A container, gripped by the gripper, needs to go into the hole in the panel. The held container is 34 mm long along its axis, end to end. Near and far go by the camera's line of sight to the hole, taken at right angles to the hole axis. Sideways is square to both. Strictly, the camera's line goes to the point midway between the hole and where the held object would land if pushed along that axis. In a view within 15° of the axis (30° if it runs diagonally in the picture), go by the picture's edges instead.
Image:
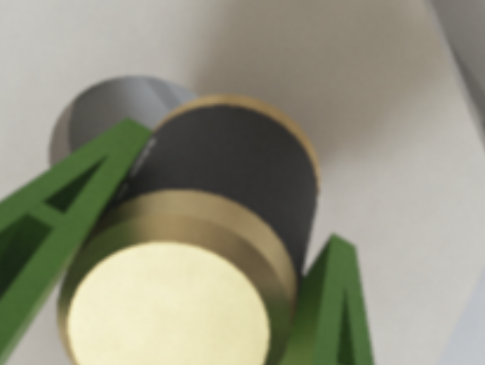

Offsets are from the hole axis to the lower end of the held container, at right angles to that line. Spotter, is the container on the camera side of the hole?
Yes

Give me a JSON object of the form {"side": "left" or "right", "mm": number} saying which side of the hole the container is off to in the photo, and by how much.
{"side": "right", "mm": 11.3}

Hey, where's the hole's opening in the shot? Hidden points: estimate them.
[141, 162]

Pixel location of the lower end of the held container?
[232, 171]

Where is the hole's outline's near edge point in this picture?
[182, 86]

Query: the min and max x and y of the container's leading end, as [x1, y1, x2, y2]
[158, 103, 306, 238]

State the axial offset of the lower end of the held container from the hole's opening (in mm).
6.8

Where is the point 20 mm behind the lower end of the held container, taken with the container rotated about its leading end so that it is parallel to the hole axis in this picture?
[197, 251]

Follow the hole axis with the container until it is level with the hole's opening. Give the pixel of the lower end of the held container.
[242, 149]

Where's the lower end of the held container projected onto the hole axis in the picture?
[126, 185]
